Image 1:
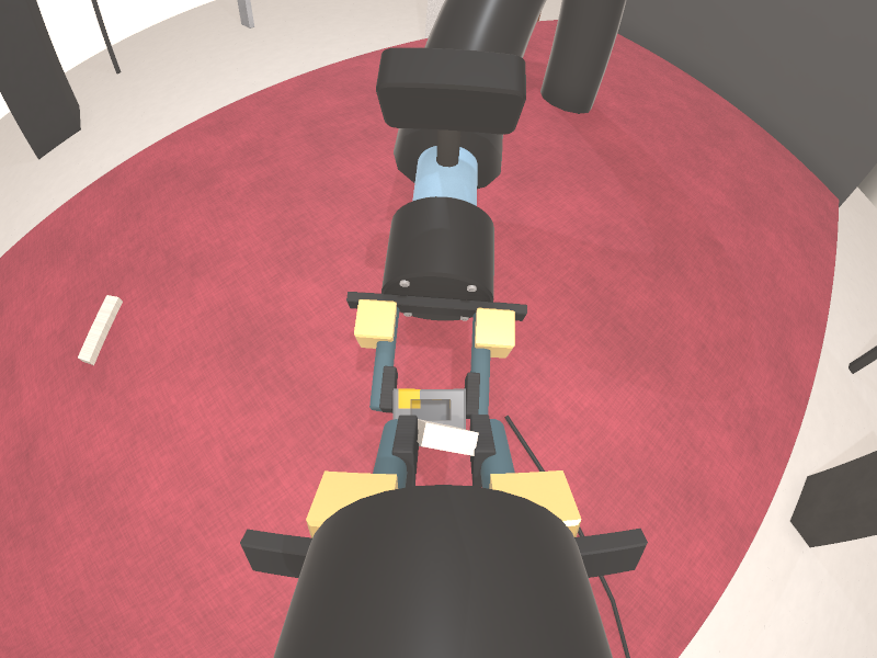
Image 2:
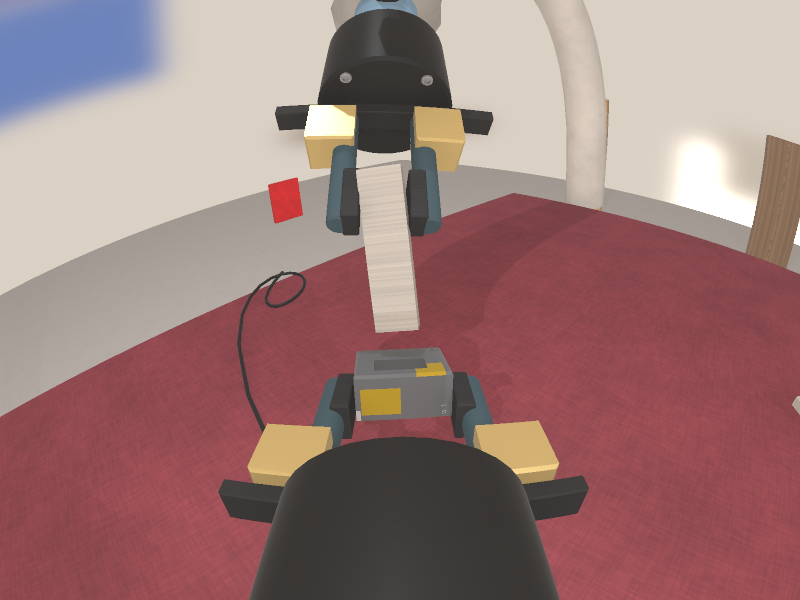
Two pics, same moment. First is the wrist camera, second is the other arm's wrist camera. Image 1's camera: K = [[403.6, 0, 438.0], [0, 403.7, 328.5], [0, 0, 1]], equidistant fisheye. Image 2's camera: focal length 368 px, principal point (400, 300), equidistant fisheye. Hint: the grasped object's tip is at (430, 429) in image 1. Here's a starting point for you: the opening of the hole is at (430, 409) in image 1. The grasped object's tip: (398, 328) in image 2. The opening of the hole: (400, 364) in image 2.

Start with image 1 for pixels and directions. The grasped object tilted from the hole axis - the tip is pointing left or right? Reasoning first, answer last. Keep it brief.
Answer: Tip at (430, 429)
50 mm back along its center line: (445, 437)
If it were straight, that would be at (432, 436)
The difference has a component of 13.1 px right
At about 3.06 px/mm, that's 13.1 / 3.06 = 4.3 mm
Its back end leans asin(4.3 / 50) = 5° that way, so its tip points left
Answer: Left

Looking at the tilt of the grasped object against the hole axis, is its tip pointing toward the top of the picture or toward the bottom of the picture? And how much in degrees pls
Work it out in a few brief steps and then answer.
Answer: Tip at (430, 429)
50 mm back along its center line: (445, 437)
If it were straight, that would be at (432, 436)
The difference has a component of 0.6 px toward the bottom of the picture
At about 3.02 px/mm, that's 0.6 / 3.02 = 0.2 mm
Its back end leans asin(0.2 / 50) = 0° that way
Answer: 0°

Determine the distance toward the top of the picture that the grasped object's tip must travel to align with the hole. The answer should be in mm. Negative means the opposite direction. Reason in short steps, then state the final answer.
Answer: Tip at (430, 429), hole at (430, 409)
Gap along the axis ≈ 11.2 mm
Pushed straight in, it lands at (430, 428)
Its miss has a component of 18.9 px toward the bottom of the picture
Scale that way ≈ 2.08 px/mm
Offset = 18.9 / 2.08 = 9.1 mm
Answer: 9.1

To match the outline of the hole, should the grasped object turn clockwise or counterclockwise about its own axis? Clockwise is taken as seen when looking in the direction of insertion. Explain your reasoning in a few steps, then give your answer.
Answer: Across its tip, its midline runs from (428, 437) to (432, 421)
Matched to the hole, that would run from (430, 437) to (430, 421)
So it's rolled about 12° clockwise
Answer: Counterclockwise

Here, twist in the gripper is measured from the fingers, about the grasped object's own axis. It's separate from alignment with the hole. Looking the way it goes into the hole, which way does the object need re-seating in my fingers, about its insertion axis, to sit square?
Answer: Counterclockwise

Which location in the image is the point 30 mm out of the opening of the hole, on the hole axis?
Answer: (431, 409)

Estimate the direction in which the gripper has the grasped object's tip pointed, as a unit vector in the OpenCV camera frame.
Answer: [-0.12, 0.20, 0.97]

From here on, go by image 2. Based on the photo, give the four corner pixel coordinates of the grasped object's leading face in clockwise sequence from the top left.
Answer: (379, 327), (419, 324), (418, 329), (375, 332)

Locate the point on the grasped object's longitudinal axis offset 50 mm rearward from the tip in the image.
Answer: (383, 197)

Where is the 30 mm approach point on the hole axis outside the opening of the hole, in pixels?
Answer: (397, 284)

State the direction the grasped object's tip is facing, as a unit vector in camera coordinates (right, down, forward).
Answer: [0.11, 0.97, 0.21]

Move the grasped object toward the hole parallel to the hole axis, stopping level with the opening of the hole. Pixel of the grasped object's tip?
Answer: (398, 355)
